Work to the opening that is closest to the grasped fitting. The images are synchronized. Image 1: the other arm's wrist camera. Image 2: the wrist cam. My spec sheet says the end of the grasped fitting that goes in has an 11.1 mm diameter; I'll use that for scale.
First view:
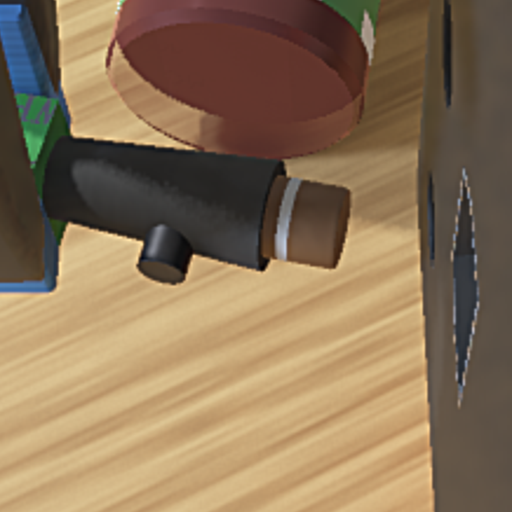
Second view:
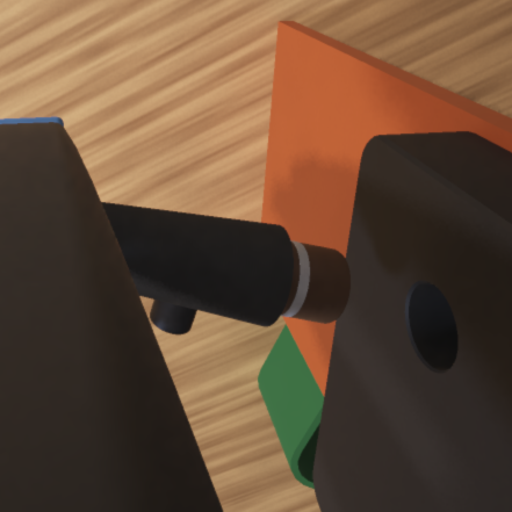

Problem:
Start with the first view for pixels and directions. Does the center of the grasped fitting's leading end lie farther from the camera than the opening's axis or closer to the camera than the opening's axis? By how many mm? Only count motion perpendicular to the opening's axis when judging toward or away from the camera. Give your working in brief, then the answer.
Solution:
The first view: tip at (342, 229), opening at (431, 218)
The second view: tip at (330, 286), opening at (429, 325)
Let g be the gap along the axis, d the offset away from the first view's camera, and s the offset downward in the first view
s ≈ 1.1 mm
In the first view it looks 11.7 mm out along the axis: 1.0 g + 0.07 d = 11.7
In the second view it looks -6.2 mm across the axis (down is positive): -0.92 d + 0.38 s = -6.2
Solving: g = 11.2 mm, d = 7.2 mm
Answer: 7.2 mm farther

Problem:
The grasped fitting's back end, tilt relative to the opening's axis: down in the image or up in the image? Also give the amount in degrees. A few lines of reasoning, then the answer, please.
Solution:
Tip at (342, 229)
30 mm back along its center line: (124, 189)
If it were straight, that would be at (114, 235)
The difference has a component of 46.1 px up in the image
At about 7.51 px/mm, that's 46.1 / 7.51 = 6.1 mm
Its back end leans asin(6.1 / 30) = 12° that way, so its tip points down in the image
Answer: 12° up

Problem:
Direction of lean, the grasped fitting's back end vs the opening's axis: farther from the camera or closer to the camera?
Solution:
farther

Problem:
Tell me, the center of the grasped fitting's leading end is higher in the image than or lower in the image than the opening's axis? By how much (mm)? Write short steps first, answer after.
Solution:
Tip at (342, 229), opening at (431, 218)
Gap along the axis ≈ 11.3 mm
Pushed straight in, it lands at (427, 227)
Its miss has a component of 8.5 px down in the image
Scale that way ≈ 7.72 px/mm
Offset = 8.5 / 7.72 = 1.1 mm
Answer: 1.1 mm lower

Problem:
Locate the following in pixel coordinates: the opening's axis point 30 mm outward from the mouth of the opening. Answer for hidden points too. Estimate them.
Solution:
(194, 224)

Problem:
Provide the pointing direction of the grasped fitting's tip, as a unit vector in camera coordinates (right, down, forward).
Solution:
[0.98, 0.19, -0.11]

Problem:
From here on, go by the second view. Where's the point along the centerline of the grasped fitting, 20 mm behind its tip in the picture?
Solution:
(201, 261)

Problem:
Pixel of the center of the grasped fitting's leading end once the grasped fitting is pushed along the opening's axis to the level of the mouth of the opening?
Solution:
(406, 283)

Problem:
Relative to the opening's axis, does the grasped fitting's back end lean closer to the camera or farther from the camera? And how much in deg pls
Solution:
8° closer
